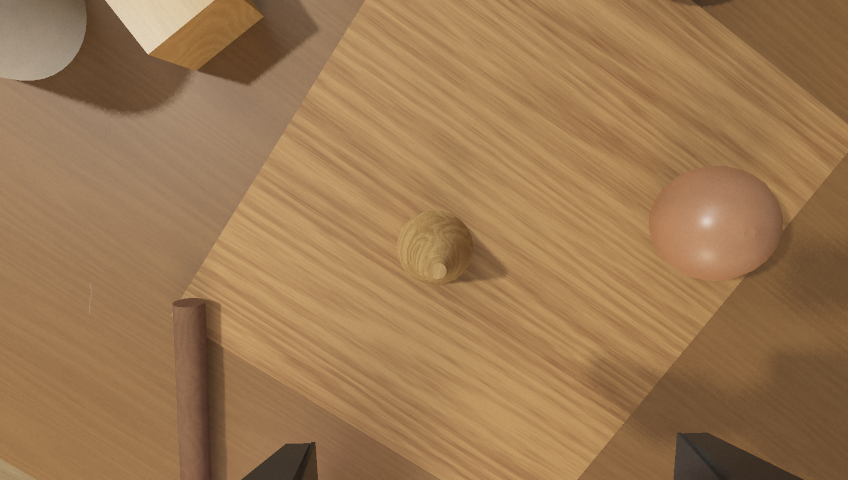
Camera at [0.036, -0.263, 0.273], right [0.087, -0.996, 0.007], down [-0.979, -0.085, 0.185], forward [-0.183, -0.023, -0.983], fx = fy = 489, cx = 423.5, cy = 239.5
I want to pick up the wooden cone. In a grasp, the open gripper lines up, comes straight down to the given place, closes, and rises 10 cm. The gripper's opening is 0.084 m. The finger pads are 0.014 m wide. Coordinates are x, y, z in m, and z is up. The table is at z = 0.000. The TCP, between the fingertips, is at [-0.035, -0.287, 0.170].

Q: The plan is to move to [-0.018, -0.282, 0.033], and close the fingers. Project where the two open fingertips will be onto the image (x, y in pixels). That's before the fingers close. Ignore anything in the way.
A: [365, 262] and [532, 258]

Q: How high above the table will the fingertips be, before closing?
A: 0.033 m

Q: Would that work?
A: Yes.

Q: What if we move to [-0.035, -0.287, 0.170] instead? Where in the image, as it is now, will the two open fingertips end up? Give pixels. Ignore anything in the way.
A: [317, 465] and [675, 456]
